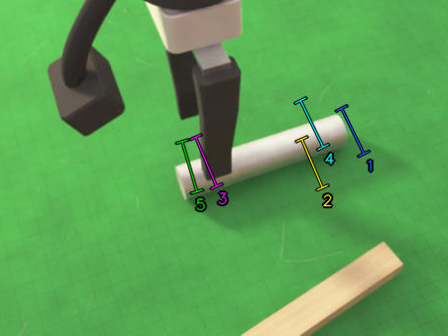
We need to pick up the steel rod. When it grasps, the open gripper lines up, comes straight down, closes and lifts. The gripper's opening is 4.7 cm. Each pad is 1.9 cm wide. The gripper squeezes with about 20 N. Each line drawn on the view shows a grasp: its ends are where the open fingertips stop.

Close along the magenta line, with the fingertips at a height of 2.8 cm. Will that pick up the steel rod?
No.
